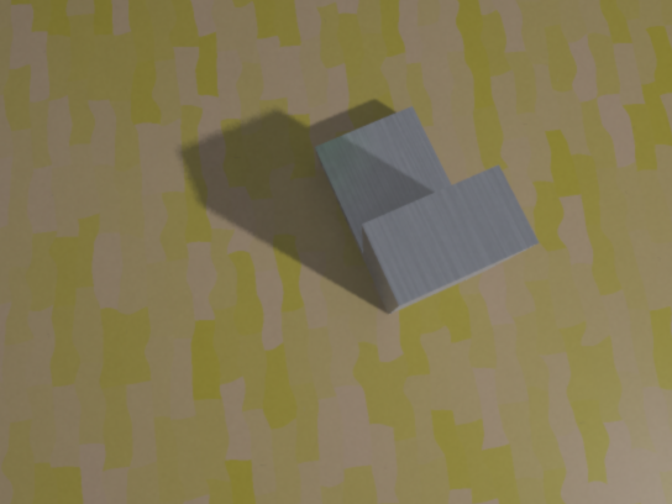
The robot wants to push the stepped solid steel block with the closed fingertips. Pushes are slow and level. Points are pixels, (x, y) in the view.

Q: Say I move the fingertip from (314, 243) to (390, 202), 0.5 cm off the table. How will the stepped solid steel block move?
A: It slides, and turns clockwise by about 35° (seen from above).
